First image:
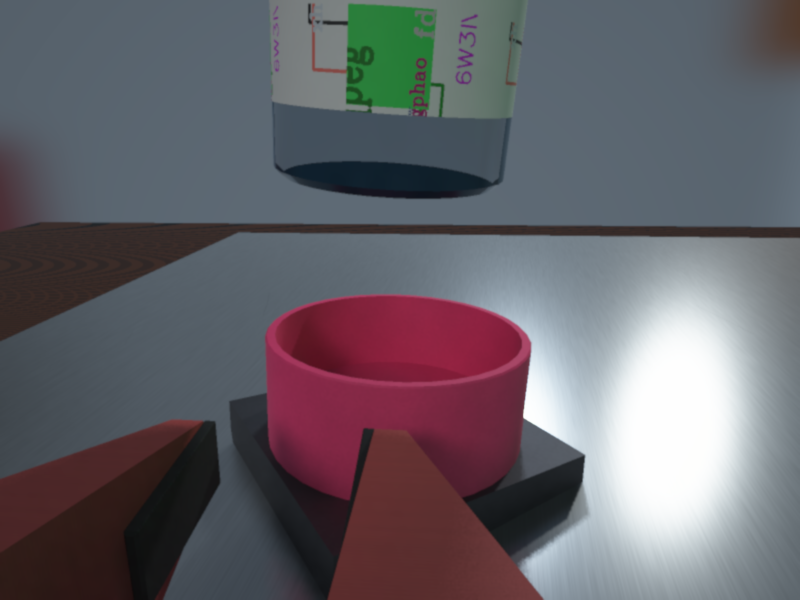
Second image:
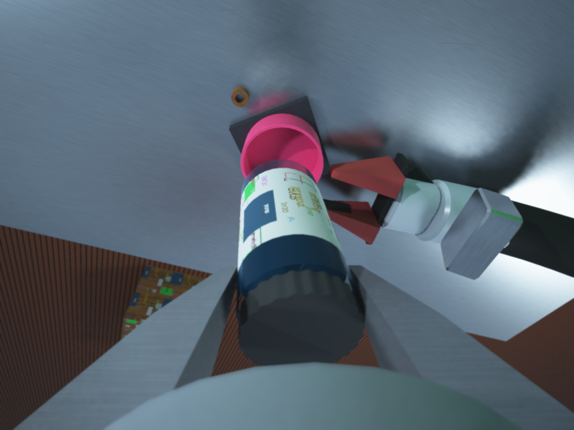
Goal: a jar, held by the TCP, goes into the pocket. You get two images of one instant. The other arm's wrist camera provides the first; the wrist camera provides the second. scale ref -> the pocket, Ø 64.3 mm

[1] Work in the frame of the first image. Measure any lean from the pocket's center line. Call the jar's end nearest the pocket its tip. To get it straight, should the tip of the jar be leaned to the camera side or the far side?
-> Lean it 5.5° to the camera side.
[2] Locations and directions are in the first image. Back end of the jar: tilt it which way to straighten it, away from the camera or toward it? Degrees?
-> Away from the camera, 5.5°
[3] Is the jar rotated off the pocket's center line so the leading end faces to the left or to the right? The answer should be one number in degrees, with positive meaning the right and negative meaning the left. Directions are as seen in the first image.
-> -1.4
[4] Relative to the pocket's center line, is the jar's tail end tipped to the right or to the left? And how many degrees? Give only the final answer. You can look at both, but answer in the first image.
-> 1.4° right
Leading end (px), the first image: [389, 177]
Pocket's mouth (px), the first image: [398, 330]
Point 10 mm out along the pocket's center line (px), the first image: [400, 293]
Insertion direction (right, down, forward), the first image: [-0.04, 0.96, 0.29]
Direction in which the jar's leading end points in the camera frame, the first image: [-0.06, 0.92, 0.37]
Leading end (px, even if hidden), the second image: [279, 193]
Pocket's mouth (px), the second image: [282, 165]
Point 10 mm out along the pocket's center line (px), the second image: [281, 170]
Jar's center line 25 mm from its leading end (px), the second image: [282, 211]
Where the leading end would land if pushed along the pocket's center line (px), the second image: [280, 169]
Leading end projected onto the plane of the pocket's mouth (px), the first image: [384, 328]
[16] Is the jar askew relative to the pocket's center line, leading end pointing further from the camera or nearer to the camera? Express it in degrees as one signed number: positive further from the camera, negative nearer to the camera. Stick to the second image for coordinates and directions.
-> 0.6
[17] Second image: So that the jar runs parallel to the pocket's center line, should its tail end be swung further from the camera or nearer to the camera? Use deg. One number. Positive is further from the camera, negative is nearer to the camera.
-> 0.6
